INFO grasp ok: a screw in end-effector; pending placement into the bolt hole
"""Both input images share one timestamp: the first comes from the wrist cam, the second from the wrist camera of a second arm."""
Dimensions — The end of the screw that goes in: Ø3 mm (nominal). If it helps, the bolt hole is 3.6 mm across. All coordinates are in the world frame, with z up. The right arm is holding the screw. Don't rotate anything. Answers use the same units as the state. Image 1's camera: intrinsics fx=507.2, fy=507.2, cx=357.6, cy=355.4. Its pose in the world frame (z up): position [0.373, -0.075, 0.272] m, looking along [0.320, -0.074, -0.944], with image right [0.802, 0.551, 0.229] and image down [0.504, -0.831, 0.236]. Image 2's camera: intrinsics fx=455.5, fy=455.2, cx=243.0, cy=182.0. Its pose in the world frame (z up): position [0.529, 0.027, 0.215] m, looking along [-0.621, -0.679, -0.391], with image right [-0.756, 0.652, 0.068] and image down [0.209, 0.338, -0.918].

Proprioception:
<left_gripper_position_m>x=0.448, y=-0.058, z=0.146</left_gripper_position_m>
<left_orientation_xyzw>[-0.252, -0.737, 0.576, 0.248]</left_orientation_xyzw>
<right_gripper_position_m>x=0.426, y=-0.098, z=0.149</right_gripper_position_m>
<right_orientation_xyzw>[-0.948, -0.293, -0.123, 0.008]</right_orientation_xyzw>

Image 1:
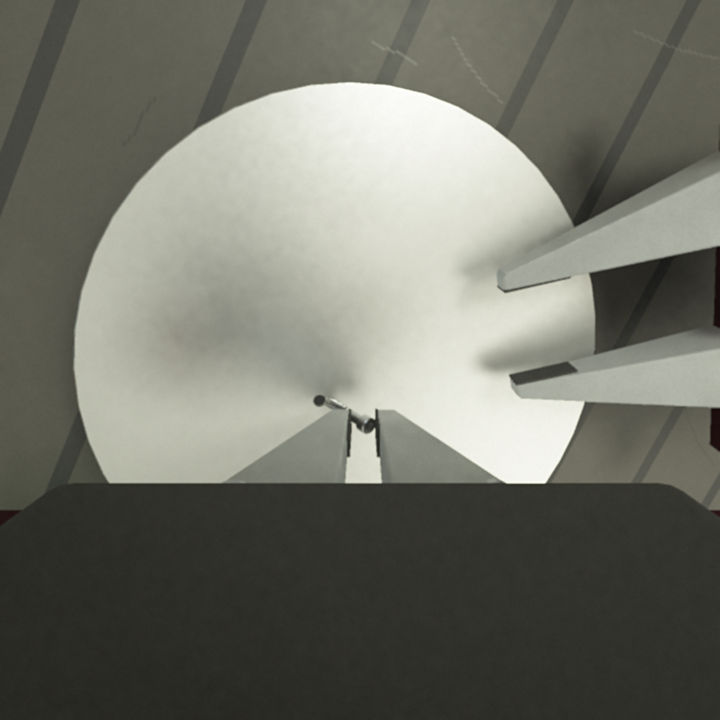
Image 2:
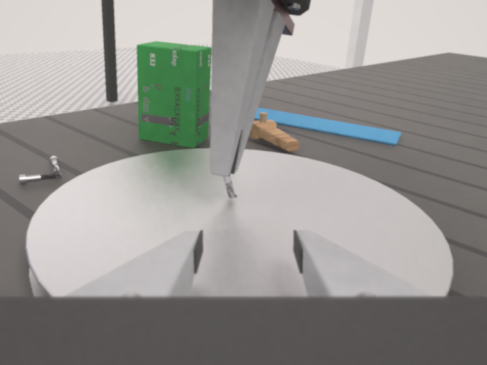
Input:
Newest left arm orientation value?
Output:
[-0.252, -0.737, 0.576, 0.248]
